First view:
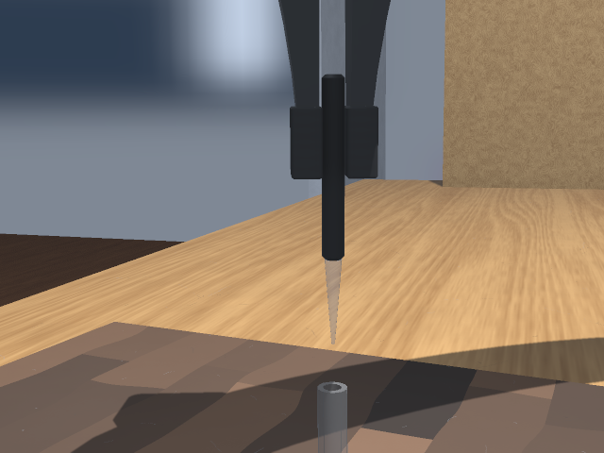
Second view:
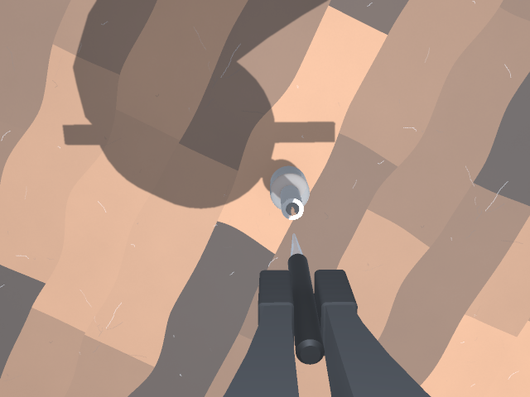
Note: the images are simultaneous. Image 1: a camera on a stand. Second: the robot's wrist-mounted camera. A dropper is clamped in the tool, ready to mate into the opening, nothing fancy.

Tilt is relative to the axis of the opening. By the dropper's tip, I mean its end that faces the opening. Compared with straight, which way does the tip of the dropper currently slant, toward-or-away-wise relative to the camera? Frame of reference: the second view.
Toward the camera
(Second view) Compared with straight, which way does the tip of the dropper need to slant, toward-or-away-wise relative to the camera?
Away from the camera
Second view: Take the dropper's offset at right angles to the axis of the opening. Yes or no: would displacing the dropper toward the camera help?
Yes
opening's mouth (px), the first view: [332, 387]
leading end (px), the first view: [333, 343]
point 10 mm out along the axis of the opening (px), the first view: [332, 356]
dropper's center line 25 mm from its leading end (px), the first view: [333, 263]
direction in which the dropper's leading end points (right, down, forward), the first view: [0.01, 0.98, 0.19]
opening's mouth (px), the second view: [292, 209]
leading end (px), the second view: [293, 234]
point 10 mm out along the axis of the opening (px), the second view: [293, 215]
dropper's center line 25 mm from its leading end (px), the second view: [297, 260]
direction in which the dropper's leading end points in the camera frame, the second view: [0.01, -0.27, 0.96]
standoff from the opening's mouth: 16.1 mm
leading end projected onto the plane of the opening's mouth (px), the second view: [292, 223]
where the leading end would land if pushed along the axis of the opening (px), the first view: [333, 394]
